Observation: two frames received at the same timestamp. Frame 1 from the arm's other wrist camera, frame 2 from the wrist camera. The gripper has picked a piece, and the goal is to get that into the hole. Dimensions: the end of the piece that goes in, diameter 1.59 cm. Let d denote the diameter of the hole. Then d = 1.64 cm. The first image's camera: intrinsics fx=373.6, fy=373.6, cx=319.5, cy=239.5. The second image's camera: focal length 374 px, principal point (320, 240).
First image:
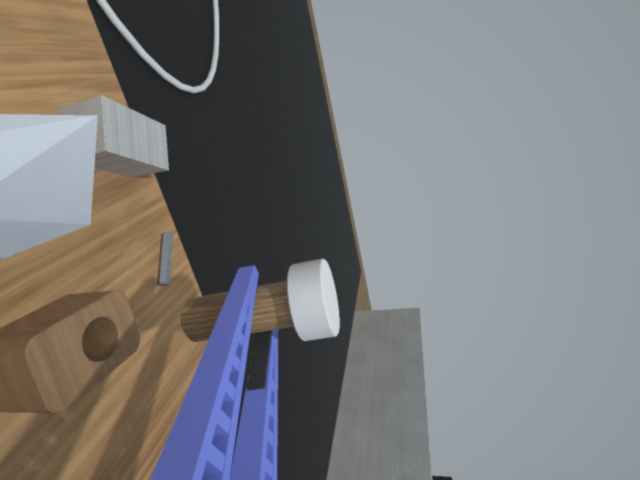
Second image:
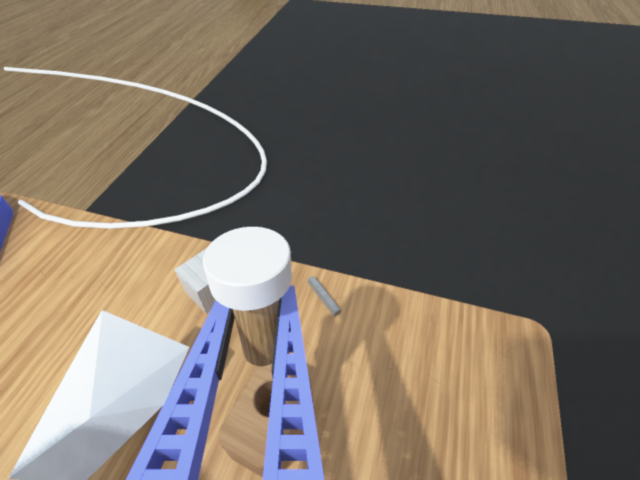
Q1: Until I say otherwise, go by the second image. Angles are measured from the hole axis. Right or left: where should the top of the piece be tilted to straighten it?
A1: left

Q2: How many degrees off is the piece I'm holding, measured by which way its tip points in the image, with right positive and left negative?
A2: -3°

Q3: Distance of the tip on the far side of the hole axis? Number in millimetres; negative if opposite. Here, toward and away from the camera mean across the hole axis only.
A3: +5.8

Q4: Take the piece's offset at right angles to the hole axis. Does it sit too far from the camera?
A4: Yes.

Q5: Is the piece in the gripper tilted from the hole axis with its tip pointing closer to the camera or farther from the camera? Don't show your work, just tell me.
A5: closer

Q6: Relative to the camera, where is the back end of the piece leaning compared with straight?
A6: Away from the camera
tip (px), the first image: (190, 320)
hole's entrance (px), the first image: (102, 339)
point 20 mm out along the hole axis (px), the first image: (146, 337)
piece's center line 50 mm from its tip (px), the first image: (323, 297)
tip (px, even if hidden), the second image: (263, 350)
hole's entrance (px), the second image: (272, 397)
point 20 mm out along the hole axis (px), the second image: (267, 381)
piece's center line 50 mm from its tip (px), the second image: (248, 259)
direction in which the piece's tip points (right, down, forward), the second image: [0.00, 0.76, 0.65]
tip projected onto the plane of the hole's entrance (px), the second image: (272, 384)
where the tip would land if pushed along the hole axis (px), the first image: (110, 325)

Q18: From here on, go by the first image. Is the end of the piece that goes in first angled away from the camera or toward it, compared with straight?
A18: toward

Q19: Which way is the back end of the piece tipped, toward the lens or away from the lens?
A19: Away from the lens
